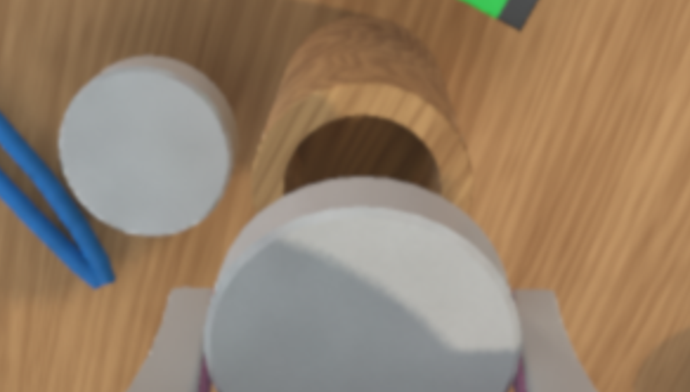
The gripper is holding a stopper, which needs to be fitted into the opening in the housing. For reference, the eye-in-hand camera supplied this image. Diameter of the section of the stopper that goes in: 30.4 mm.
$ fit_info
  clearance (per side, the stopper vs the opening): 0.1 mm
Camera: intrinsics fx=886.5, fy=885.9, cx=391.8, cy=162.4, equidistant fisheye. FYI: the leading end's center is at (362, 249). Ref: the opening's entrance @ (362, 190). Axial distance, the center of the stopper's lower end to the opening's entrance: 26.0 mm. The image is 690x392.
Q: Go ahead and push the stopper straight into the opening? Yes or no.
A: Yes. It's lined up and straight, so slide it straight in.
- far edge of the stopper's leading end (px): (362, 309)
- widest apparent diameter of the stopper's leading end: 138 px
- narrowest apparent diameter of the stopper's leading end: 123 px
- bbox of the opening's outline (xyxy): [283, 115, 441, 261]
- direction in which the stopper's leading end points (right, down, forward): [-0.03, -0.34, 0.94]
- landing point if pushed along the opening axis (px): (363, 190)
